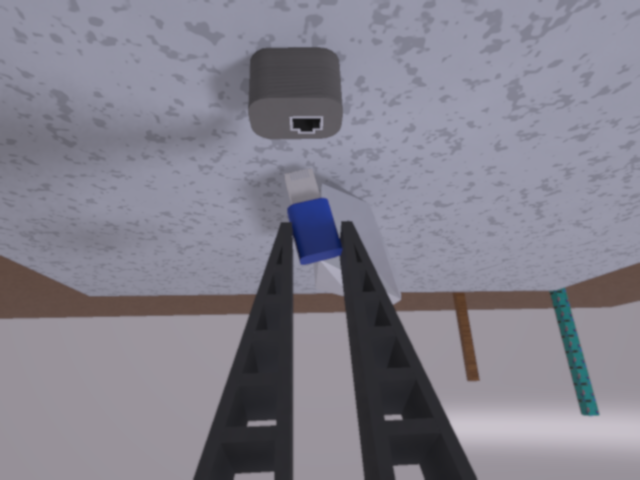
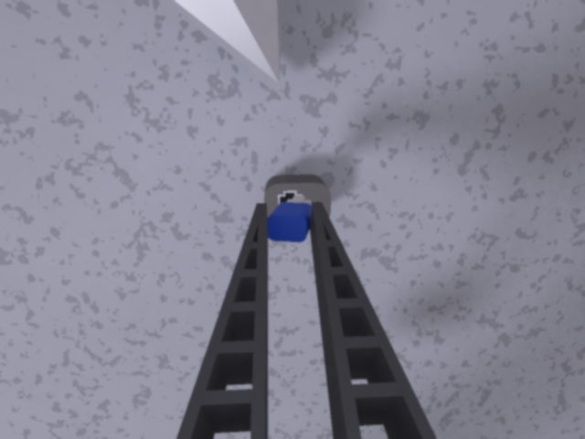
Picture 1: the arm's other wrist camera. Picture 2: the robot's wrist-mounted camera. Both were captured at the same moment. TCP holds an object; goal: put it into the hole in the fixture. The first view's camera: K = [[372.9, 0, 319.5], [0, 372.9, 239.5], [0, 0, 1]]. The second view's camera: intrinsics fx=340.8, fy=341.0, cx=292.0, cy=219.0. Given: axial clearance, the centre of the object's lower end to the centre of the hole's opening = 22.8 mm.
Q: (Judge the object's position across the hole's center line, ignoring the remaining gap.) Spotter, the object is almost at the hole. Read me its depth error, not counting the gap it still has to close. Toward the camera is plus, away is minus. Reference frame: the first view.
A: -4.2 mm
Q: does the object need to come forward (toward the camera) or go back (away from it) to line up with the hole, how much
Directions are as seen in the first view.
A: forward, 4.2 mm
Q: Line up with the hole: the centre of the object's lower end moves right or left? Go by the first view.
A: right
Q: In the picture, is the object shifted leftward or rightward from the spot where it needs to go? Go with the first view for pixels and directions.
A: It's shifted leftward.
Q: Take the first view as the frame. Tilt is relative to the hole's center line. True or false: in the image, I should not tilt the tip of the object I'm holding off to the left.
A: True
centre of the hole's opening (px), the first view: (306, 123)
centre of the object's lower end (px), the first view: (298, 174)
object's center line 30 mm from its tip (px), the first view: (316, 239)
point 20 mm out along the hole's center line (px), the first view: (307, 163)
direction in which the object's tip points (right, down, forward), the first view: [-0.26, -0.91, 0.32]
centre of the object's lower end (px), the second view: (299, 205)
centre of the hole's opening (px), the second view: (290, 202)
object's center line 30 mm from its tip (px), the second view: (289, 223)
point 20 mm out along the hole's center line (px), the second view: (292, 212)
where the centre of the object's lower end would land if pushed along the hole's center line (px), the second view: (296, 194)
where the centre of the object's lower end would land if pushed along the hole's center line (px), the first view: (297, 129)
